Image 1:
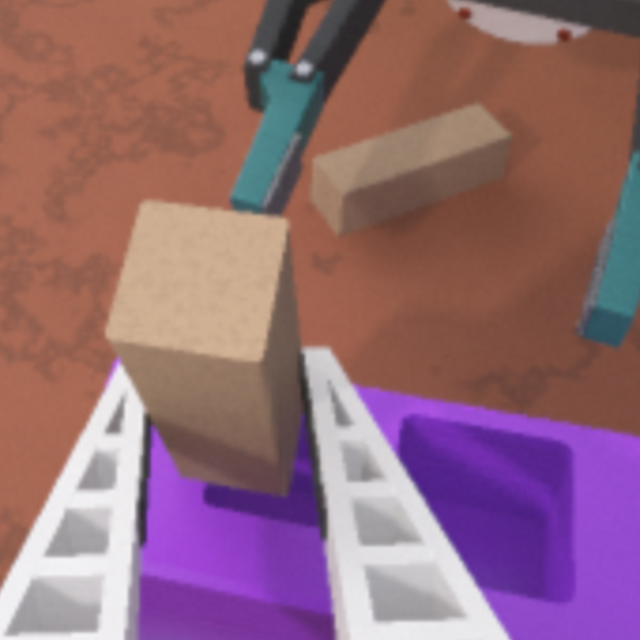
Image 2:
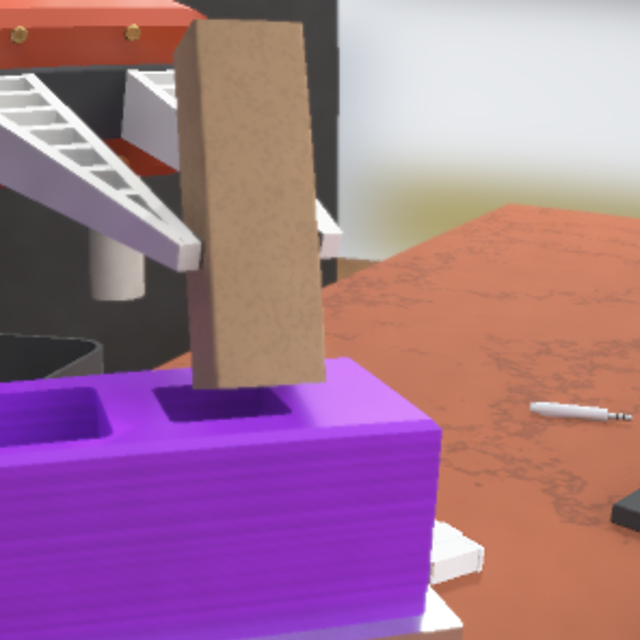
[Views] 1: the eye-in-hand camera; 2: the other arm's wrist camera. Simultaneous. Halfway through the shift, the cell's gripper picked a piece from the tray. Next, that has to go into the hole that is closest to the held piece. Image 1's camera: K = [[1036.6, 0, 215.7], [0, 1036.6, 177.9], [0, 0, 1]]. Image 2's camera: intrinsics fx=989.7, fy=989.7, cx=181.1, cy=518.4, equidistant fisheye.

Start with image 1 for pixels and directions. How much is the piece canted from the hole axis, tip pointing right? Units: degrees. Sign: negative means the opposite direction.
4

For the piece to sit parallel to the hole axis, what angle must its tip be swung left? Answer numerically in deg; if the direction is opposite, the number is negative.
4

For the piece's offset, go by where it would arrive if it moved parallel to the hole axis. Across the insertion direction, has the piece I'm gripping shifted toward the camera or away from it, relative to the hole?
It has shifted away from the camera.

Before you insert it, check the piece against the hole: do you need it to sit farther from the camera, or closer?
Closer

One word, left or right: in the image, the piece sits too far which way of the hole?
left

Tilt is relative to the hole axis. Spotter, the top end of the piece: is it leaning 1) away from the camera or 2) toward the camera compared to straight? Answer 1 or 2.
2

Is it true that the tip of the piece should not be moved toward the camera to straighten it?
No

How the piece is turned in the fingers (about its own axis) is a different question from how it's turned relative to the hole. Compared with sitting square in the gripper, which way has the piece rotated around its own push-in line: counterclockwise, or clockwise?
It has rotated clockwise, by 13 degrees.

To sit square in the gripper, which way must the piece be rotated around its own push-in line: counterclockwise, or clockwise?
It must be rotated counterclockwise, by 13 degrees.
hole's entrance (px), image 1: x=274, y=461
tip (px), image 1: x=243, y=431
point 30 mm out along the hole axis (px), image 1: x=276, y=372
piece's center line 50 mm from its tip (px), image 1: x=216, y=338
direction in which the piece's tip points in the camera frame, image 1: [0.11, 0.51, 0.85]
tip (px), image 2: x=257, y=385
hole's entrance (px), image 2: x=219, y=400
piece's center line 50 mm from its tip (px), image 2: x=242, y=143
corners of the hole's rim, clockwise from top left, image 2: x=150, y=387, x=261, y=379, x=295, y=413, x=171, y=423
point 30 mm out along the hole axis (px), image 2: x=218, y=255
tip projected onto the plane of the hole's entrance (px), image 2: x=257, y=402
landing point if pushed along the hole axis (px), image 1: x=243, y=441
